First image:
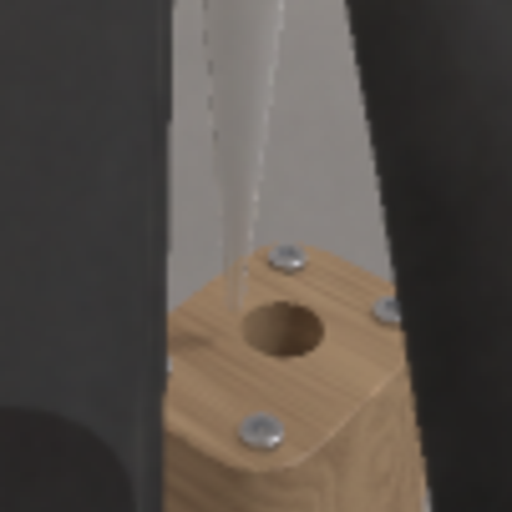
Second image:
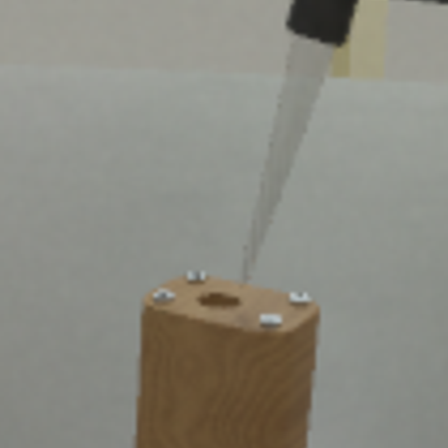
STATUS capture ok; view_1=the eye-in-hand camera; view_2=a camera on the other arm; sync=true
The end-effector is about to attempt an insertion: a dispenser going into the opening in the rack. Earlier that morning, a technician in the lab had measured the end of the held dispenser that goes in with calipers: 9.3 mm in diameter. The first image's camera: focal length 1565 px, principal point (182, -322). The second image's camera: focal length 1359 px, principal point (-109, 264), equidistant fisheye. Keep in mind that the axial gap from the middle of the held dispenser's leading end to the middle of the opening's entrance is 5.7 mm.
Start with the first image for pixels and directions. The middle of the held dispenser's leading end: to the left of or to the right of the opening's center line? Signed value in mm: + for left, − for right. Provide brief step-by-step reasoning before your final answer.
Lower end at (234, 306), opening at (282, 329)
Gap along the axis ≈ 5.7 mm
Pushed straight in, it lands at (234, 347)
Its miss has a component of 47.8 px left
Scale that way ≈ 8.45 px/mm
Offset = 47.8 / 8.45 = 5.7 mm
Answer: 5.7
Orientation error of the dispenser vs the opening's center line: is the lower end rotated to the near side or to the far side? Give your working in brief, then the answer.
If it were straight, the dispenser would be seen about 52° from end-on
It's seen about 38° from end-on
Its rear end leans 52 - 38 = 14° to the near side, so its lower end points to the far side
Answer: Far side
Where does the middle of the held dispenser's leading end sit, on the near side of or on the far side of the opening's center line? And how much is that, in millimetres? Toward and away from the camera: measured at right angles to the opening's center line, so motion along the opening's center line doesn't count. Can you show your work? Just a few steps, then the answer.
The first image: lower end at (234, 306), opening at (282, 329)
The second image: lower end at (241, 284), opening at (219, 301)
Let g be the gap along the axis, d the offset away from the first image's camera, and s the offset to the right in the first image
s ≈ -5.7 mm
In the first image it looks 2.2 mm out along the axis: 0.78 g + 0.62 d + 0.01 s = 2.2
In the second image it looks 4.6 mm across the axis (right is positive): -0.97 d - 0.23 s = 4.6
Solving: g = 5.6 mm, d = -3.4 mm
Answer: 3.4 mm to the near side
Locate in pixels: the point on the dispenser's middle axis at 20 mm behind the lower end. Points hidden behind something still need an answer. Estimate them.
(237, 187)
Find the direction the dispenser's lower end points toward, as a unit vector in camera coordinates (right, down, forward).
[0.00, 0.87, 0.50]
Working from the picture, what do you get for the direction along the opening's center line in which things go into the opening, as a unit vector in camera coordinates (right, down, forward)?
[0.01, 0.96, 0.27]
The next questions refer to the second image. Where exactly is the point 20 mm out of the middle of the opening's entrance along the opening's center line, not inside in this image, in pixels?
(224, 212)
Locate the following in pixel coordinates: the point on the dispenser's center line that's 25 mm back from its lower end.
(275, 173)
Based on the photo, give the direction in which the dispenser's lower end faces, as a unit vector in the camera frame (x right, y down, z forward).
[-0.23, 0.93, 0.29]
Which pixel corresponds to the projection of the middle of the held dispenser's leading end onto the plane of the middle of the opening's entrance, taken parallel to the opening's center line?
(240, 309)
